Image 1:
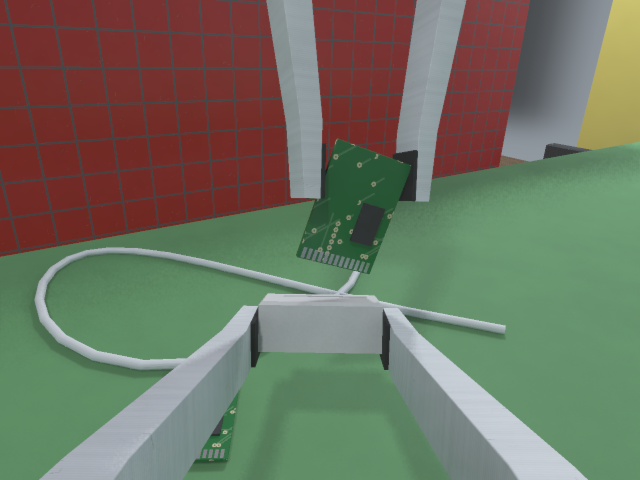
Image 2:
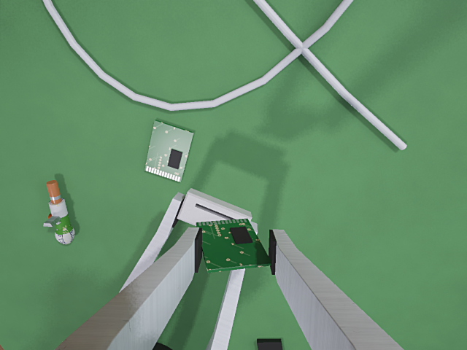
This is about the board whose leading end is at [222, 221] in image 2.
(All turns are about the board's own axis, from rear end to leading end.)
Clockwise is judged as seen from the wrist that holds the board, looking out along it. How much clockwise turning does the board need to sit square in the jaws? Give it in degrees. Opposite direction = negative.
-1
